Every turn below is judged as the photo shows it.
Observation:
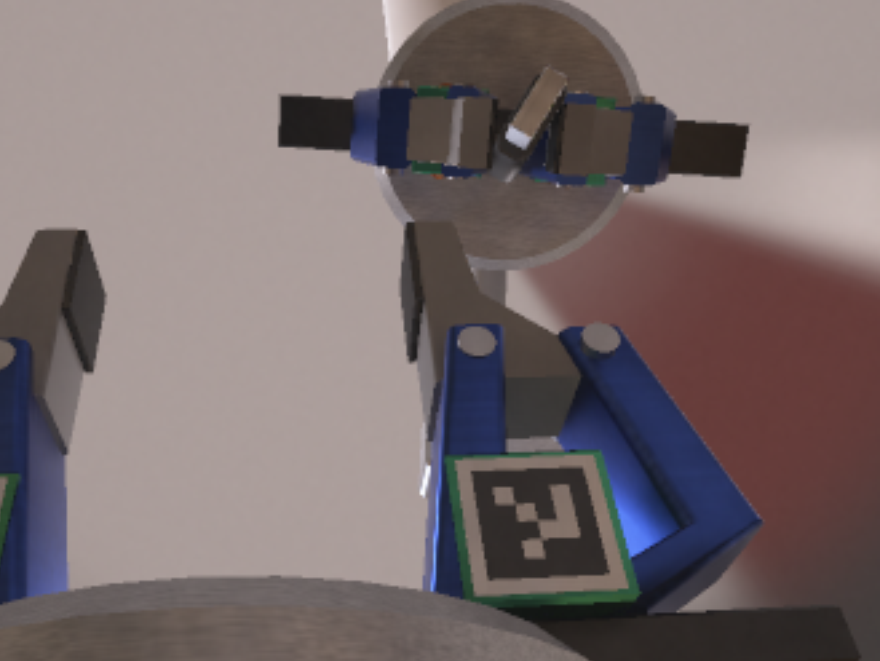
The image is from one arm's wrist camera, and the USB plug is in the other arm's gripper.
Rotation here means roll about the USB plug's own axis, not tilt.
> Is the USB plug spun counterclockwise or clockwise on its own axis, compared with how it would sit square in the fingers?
clockwise
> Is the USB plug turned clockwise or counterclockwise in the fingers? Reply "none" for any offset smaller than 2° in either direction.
clockwise
